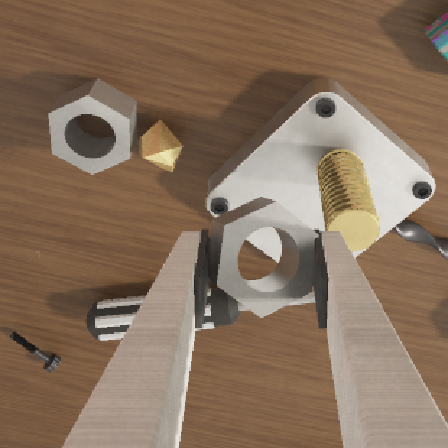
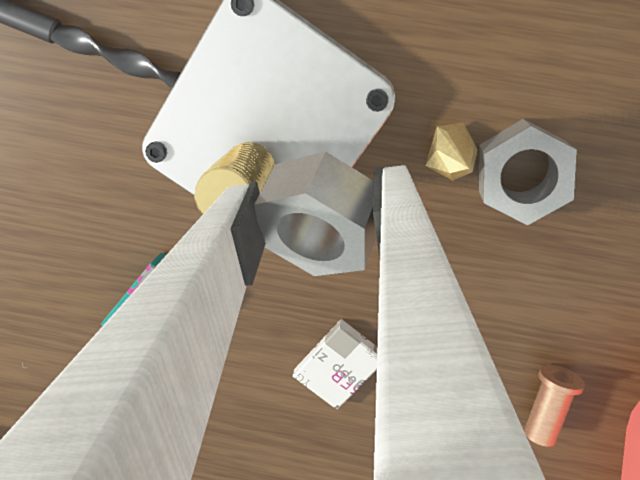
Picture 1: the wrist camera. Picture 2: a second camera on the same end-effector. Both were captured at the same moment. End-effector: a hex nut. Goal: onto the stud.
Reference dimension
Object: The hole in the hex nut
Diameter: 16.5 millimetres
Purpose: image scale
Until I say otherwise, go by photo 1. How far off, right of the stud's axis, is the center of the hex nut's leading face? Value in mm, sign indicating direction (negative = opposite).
-28.3

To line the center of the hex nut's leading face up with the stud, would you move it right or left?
Right

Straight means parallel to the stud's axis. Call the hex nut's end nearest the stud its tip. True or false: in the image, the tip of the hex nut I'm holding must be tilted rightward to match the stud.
True

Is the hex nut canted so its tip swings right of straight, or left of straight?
Left

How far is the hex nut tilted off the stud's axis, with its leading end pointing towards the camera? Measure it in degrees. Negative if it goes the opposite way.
-27

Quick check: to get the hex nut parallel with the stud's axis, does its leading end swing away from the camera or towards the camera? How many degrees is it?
Towards, 27 degrees

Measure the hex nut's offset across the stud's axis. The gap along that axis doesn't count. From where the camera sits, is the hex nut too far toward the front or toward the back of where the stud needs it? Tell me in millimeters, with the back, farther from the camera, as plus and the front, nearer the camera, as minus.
-3.6 mm

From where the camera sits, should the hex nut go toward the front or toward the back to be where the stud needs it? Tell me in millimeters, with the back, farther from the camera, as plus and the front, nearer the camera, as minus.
+3.6 mm
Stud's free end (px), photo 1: (353, 231)
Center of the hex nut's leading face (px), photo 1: (253, 250)
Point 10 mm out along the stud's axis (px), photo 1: (357, 254)
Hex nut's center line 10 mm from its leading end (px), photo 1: (264, 256)
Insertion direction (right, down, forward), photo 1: [0.00, -0.46, 0.89]
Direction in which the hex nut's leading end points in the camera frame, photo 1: [-0.30, 0.03, 0.95]
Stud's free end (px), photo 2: (223, 196)
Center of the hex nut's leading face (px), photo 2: (328, 195)
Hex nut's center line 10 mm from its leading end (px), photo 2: (315, 226)
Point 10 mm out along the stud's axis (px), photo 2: (213, 208)
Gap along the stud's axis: 8.8 mm
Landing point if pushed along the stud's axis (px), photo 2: (332, 186)
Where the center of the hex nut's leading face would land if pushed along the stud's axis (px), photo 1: (253, 230)
